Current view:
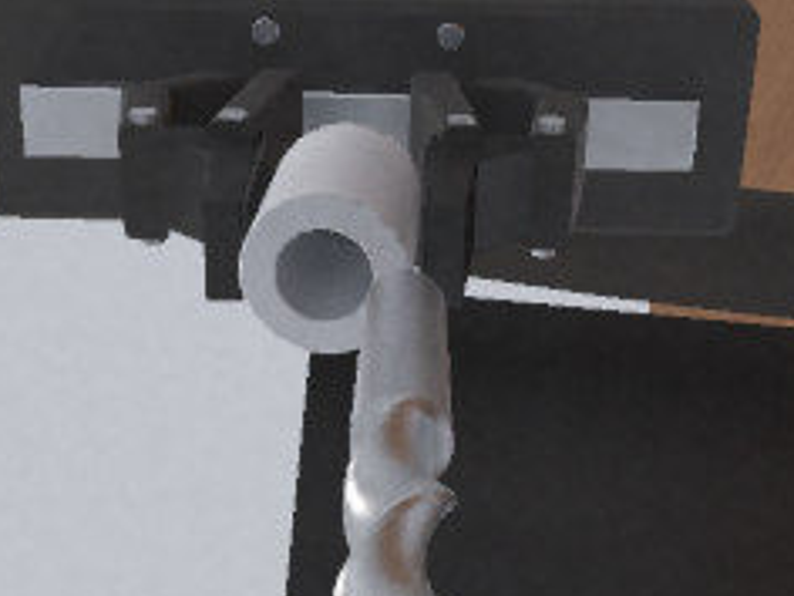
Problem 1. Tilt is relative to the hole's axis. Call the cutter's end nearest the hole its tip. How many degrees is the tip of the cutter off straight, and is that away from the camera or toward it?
9°, away from the camera
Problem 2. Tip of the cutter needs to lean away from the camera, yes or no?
No
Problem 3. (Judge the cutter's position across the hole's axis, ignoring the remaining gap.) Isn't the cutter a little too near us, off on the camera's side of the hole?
Yes
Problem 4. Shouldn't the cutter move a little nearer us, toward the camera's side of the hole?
No
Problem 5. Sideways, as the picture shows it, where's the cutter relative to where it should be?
Too far right
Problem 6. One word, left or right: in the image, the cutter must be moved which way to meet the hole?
left
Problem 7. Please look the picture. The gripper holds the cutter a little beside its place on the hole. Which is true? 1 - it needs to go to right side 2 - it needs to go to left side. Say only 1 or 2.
2
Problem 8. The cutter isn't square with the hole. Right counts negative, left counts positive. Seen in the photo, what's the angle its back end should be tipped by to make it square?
2°
